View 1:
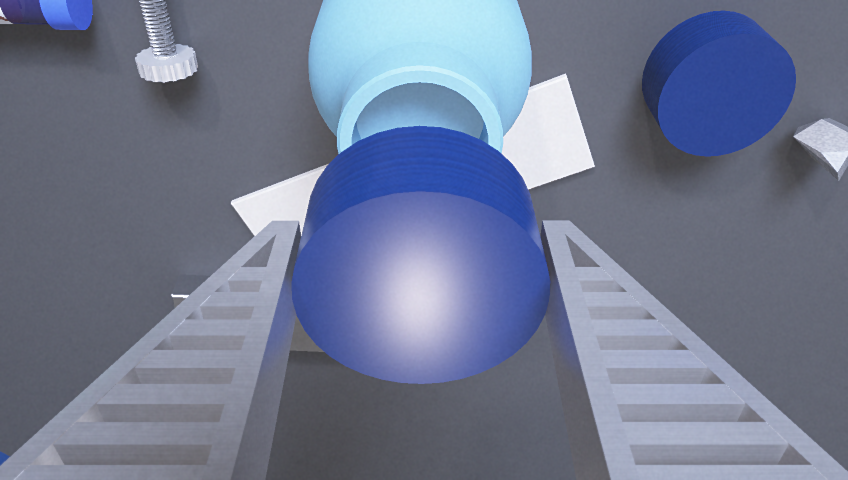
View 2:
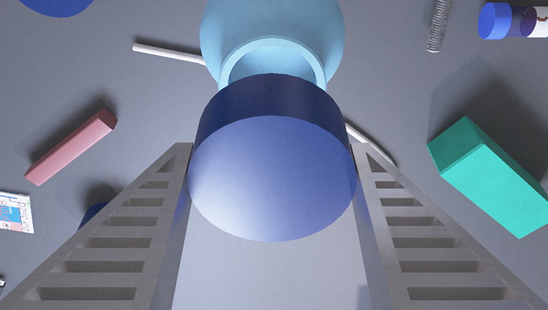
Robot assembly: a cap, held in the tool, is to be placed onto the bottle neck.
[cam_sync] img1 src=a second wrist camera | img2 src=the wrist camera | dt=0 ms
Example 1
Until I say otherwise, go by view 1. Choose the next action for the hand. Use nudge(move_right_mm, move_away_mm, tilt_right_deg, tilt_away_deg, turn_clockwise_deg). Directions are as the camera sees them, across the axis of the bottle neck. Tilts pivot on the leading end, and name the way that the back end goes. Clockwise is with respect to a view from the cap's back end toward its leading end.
nudge(-0.1, 0.0, 0, 0, 0)
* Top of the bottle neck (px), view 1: (420, 146)
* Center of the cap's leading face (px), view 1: (420, 225)
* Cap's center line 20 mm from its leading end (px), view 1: (420, 295)
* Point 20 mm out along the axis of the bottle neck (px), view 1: (420, 194)
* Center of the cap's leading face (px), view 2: (272, 139)
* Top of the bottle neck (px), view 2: (272, 88)
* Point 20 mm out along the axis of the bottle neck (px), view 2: (272, 119)
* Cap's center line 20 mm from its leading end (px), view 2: (271, 183)
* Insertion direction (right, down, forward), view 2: [0.00, -0.62, 0.78]
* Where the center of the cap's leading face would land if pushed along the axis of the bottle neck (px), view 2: (272, 88)
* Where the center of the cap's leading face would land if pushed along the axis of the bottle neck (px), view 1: (420, 146)
